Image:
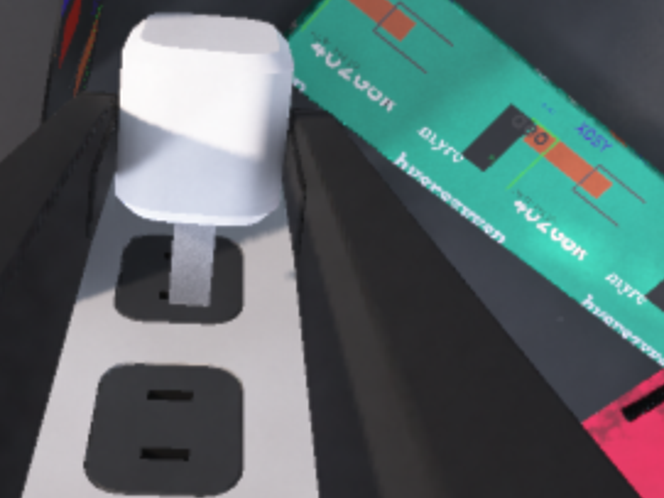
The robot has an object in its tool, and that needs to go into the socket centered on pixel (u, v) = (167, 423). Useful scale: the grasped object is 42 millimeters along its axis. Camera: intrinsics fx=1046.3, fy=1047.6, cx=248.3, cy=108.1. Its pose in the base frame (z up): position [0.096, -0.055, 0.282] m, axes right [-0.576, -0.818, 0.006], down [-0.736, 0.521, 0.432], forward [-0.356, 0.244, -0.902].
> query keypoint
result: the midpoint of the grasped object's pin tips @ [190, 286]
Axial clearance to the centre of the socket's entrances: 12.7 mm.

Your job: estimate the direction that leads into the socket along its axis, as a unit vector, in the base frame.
[-0.79, 0.62, 0.00]
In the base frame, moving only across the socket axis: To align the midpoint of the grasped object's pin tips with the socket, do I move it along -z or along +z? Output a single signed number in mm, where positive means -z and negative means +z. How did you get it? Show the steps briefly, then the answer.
Move right ≈ -2.9 mm, along [-0.62, -0.79, -0.03]
Move farther from the camera ≈ -17.9 mm, along [0.02, 0.03, -1.00]
z: -2.9 × -0.03 + -17.9 × -1.0 = 18.0 mm
Final answer: -18.0
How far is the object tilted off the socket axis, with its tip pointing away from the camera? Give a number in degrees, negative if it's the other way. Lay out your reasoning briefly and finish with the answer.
If it were straight, the object would be seen about 55° from end-on
It's seen about 65° from end-on
Its rear end leans 65 - 55 = 10° farther from the camera, so its tip points closer to the camera
Final answer: -10
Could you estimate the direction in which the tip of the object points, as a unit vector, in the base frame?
[-0.75, 0.64, 0.17]
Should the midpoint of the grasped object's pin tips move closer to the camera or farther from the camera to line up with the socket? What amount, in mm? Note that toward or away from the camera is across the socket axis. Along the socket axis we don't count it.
Closer, 17.9 mm
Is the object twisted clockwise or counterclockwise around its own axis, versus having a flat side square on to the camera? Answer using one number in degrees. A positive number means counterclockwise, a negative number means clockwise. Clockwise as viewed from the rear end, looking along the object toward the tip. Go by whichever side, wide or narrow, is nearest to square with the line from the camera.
0
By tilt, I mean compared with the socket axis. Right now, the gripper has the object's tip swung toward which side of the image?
Left
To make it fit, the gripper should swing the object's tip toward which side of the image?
Right
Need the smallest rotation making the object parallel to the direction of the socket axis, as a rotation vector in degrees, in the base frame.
[-6, -8, 2]
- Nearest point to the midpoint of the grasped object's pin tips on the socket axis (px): [169, 357]
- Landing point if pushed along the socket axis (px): [188, 348]
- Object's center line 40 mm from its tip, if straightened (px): [197, 60]
